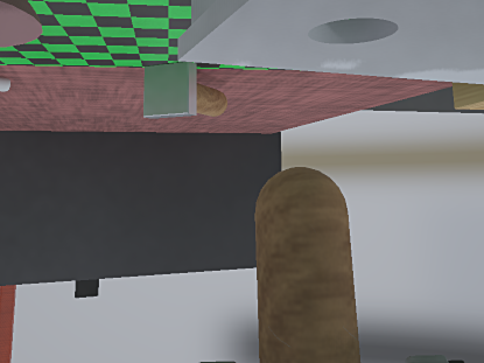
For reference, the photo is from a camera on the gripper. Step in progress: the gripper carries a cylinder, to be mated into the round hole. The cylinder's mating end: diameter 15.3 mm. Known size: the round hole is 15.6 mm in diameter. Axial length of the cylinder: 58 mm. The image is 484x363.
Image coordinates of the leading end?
(298,168)

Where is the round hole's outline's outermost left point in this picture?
(307,35)

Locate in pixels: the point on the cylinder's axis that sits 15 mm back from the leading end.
(303,262)

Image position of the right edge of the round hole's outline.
(398,29)

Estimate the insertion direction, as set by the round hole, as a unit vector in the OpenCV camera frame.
[-0.02, -0.98, 0.19]

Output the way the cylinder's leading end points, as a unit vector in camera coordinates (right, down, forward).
[-0.02, -0.96, 0.29]

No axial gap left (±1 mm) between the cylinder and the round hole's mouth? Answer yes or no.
no

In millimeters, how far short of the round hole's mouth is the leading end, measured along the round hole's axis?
23 mm

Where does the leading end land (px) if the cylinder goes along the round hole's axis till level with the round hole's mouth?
(293,35)

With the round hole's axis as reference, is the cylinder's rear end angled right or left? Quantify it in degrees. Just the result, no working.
1° right

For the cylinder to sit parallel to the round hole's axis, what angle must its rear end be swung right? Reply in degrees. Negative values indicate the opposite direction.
-1

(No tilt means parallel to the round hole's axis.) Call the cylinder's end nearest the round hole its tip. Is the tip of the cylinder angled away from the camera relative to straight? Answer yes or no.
yes

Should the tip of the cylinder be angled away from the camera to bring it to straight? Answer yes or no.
no
